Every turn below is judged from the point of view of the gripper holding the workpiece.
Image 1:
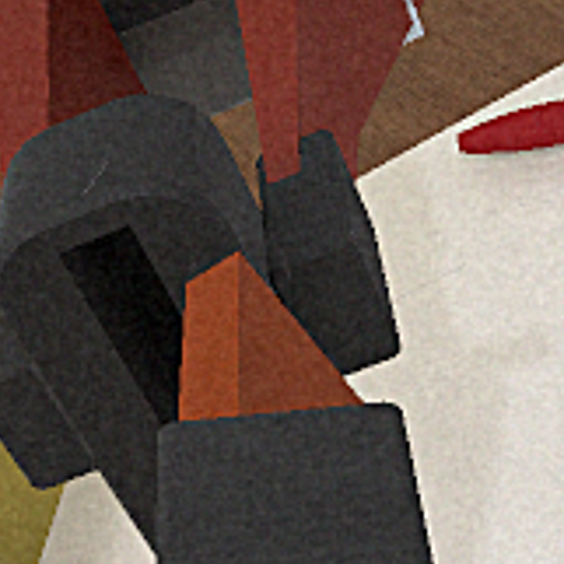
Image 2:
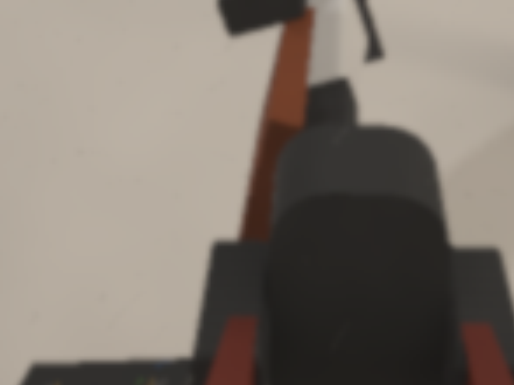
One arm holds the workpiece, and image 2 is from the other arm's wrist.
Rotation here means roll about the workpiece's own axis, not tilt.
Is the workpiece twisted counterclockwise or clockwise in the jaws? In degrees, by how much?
30.7° counterclockwise
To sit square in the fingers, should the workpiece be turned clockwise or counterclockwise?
clockwise
